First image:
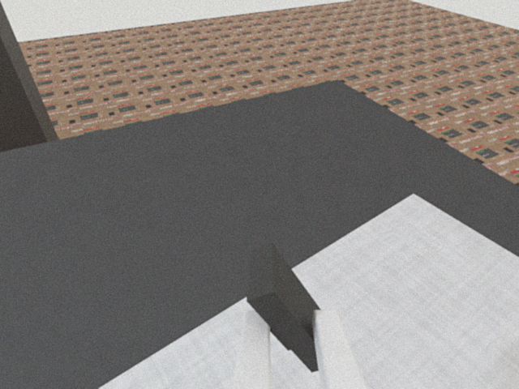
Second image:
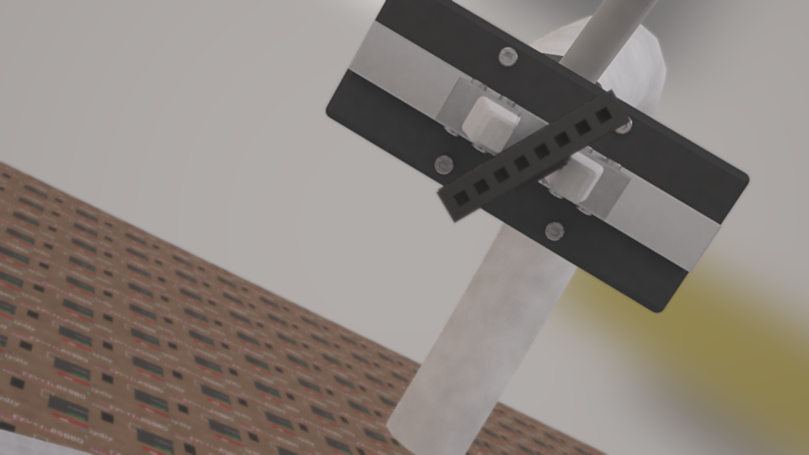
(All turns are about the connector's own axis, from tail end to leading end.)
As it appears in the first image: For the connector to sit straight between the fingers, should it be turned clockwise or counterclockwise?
Clockwise

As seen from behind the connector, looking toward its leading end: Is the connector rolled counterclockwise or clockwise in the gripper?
Counterclockwise
